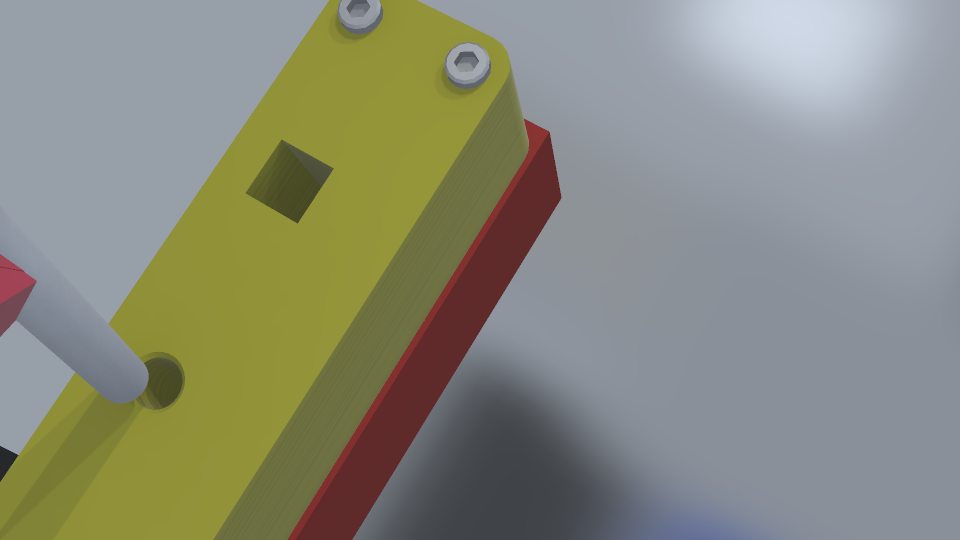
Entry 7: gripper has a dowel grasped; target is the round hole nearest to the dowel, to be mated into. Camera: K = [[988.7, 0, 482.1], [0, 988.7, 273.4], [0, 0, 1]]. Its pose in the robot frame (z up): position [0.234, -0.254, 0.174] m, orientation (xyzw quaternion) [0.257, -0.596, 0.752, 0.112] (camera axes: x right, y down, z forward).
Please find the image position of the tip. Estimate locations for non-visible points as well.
(124, 380)
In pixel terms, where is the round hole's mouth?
(155, 382)
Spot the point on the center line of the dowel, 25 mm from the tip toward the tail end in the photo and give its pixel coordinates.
(54, 312)
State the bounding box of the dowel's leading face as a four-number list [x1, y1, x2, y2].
[105, 362, 144, 399]
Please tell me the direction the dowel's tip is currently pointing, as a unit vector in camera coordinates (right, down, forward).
[-0.04, 0.39, 0.92]
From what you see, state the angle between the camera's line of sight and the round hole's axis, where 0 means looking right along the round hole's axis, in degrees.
28°
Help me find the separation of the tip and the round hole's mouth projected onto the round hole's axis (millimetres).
2.4 mm
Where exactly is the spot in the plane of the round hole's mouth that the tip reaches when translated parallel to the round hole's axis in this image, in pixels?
(133, 383)
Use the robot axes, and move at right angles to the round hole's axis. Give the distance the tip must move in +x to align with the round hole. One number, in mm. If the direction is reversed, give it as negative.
-2.5
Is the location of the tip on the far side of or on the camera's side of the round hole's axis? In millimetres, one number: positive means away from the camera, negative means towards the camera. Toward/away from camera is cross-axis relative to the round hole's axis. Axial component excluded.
2.8
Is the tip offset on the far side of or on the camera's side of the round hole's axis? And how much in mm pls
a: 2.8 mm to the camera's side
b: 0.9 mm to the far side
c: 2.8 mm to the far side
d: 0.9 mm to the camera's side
c
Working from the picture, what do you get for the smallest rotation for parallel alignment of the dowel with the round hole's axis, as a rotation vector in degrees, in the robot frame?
[-12, 0, -5]
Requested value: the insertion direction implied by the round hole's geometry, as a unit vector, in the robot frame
[0.00, -1.00, 0.00]
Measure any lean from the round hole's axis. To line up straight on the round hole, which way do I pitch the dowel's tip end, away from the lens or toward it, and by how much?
Toward the lens, 7°
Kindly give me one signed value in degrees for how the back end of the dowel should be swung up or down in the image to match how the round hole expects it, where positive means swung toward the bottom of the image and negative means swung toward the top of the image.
+10°
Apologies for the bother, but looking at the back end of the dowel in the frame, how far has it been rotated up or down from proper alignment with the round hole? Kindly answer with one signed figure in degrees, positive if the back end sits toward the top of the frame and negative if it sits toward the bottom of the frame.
+10°
